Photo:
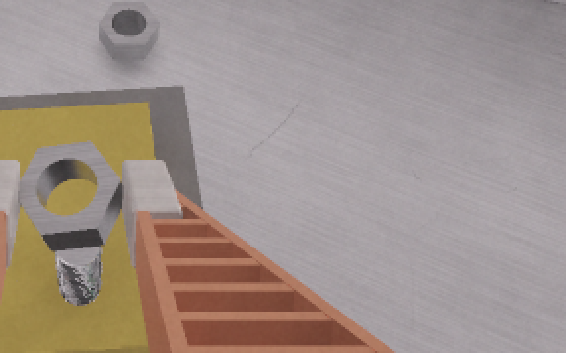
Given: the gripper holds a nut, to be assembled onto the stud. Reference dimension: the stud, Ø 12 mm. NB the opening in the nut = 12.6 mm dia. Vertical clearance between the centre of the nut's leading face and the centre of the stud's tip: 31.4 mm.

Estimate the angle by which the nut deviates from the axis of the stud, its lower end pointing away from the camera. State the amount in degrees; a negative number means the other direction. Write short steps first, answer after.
Lower end at (75, 205)
10 mm back along its center line: (66, 186)
If it were straight, that would be at (74, 185)
The difference has a component of 1.0 px toward the camera
At about 4.47 px/mm, that's 1.0 / 4.47 = 0.2 mm
Its back end leans asin(0.2 / 10) = 1° that way, so its lower end points away from the camera
So: 1

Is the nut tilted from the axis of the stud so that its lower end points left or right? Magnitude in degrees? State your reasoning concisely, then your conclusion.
Lower end at (75, 205)
10 mm back along its center line: (66, 186)
If it were straight, that would be at (74, 185)
The difference has a component of 7.3 px left
At about 4.93 px/mm, that's 7.3 / 4.93 = 1.5 mm
Its back end leans asin(1.5 / 10) = 9° that way, so its lower end points right
So: right, 9°

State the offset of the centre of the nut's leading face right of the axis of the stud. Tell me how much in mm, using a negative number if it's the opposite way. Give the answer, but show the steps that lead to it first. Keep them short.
Lower end at (75, 205), stud at (77, 244)
Gap along the axis ≈ 31.4 mm
Pushed straight on, it lands at (78, 259)
Its miss has a component of 0.5 px right
Scale that way ≈ 4.03 px/mm
Offset = 0.5 / 4.03 = 0.1 mm
So: 0.1

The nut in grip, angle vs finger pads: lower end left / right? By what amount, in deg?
right, 10°

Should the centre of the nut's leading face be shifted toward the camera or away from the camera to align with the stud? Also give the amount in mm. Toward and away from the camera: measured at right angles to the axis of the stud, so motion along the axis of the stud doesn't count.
away, 4.0 mm

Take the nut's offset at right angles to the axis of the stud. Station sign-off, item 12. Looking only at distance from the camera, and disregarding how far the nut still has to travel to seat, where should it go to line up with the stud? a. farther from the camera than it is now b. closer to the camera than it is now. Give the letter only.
a
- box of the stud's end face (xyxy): [54, 222, 100, 266]
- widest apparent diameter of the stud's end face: 46 px
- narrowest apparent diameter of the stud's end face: 43 px
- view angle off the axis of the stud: 22°
